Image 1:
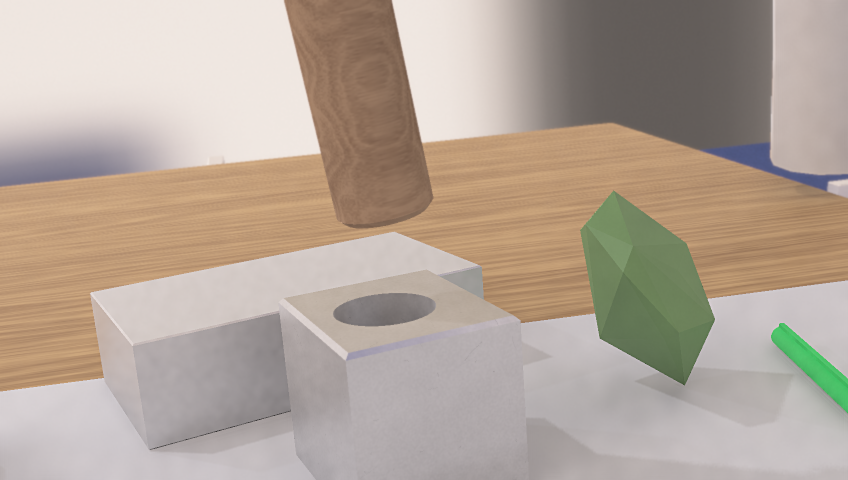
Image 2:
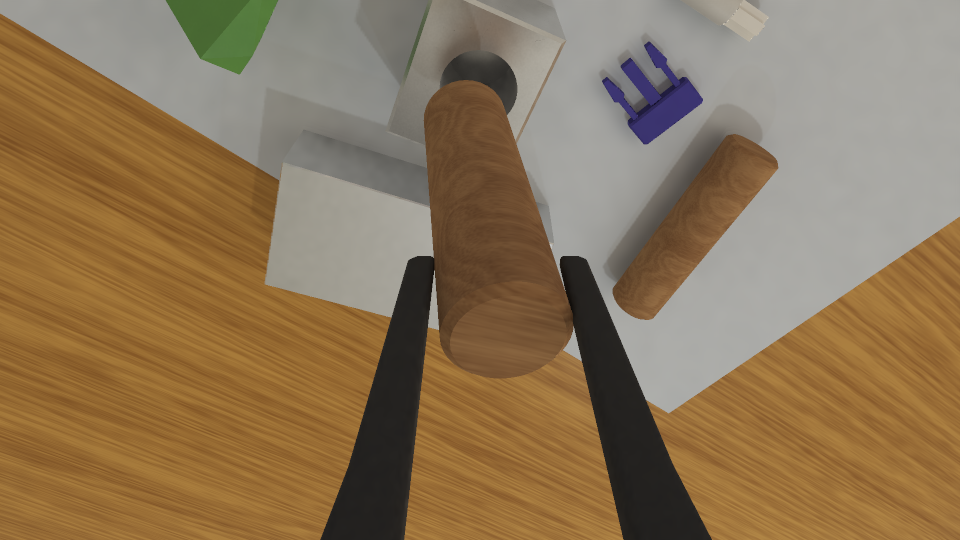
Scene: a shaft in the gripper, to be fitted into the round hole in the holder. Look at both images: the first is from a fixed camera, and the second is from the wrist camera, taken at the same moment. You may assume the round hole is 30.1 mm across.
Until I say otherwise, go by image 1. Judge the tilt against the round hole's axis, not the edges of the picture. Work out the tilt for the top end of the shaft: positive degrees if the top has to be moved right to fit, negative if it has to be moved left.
+7°
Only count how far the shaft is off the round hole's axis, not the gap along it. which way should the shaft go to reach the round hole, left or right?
left
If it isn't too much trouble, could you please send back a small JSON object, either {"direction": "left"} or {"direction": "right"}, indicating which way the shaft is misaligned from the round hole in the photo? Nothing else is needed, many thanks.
{"direction": "right"}
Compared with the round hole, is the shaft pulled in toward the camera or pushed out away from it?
Pushed out
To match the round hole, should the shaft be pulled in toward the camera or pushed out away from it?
Pulled in
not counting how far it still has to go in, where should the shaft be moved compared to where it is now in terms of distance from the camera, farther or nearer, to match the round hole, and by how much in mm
nearer, 3.0 mm
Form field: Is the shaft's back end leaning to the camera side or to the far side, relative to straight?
The back end leans 3° to the camera side.
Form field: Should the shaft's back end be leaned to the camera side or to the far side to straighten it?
The back end should be leaned 3° to the far side.
